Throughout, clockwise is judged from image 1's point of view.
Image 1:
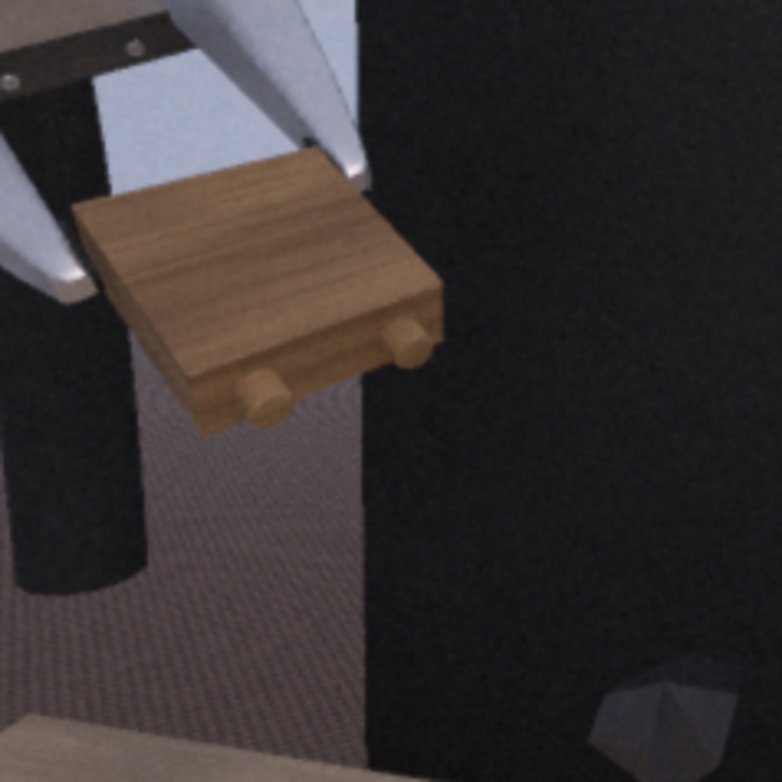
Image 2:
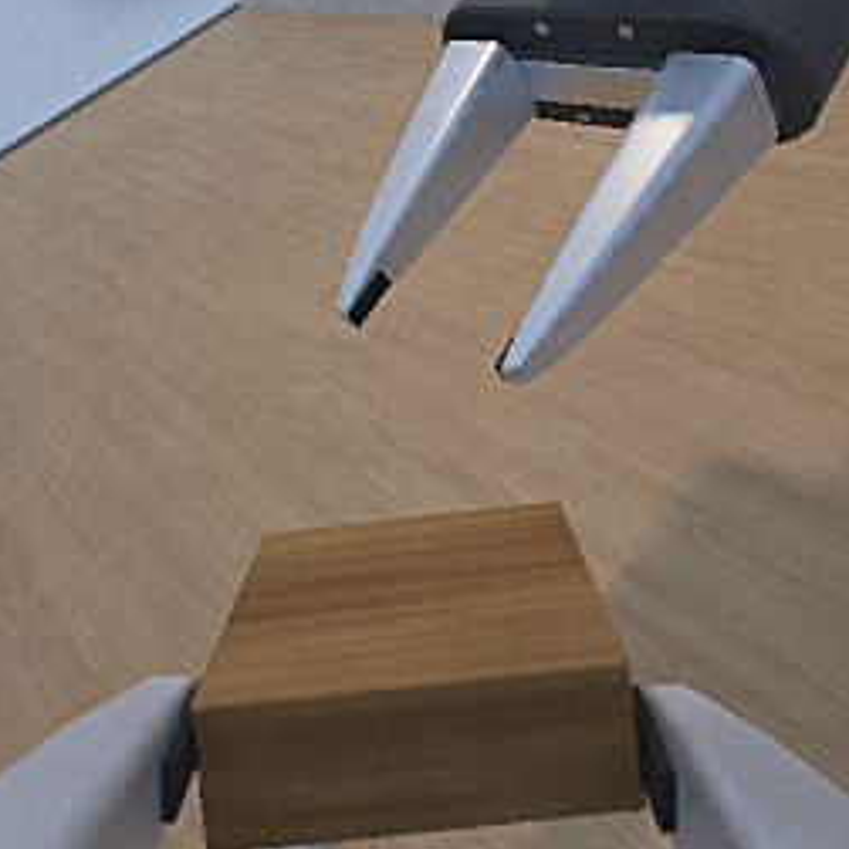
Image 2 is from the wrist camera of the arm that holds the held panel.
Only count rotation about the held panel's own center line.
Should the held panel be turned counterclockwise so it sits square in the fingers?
Yes
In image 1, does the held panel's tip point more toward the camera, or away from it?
Toward
